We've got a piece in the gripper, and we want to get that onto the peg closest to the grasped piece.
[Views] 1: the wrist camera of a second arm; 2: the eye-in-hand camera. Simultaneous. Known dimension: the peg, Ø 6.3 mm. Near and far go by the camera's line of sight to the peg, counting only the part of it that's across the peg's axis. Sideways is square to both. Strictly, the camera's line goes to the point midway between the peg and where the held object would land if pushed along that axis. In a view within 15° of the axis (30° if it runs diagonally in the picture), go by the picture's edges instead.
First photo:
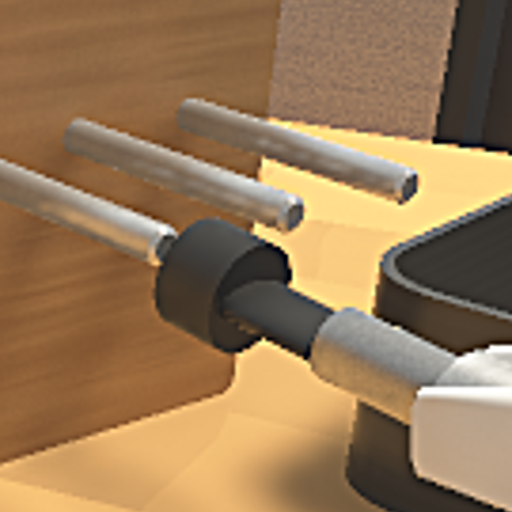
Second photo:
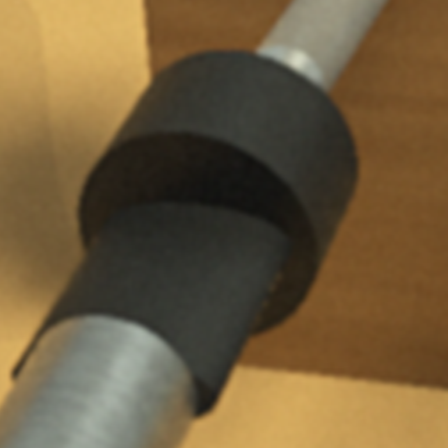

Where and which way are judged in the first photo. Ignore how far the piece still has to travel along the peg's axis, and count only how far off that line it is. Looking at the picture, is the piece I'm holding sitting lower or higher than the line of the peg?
lower
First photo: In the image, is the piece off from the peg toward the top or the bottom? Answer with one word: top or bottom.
bottom
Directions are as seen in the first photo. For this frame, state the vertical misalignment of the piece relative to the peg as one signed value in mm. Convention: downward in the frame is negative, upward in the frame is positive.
-1.6 mm
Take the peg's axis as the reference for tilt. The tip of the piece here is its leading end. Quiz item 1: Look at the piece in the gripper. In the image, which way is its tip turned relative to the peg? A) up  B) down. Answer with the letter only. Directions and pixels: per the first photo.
A
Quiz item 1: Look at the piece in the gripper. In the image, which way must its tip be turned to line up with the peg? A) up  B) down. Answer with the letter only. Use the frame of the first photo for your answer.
B
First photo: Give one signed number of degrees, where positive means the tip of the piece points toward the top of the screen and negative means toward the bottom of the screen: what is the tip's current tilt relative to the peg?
3
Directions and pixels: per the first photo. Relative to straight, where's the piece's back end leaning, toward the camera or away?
It's leaning away from the camera.
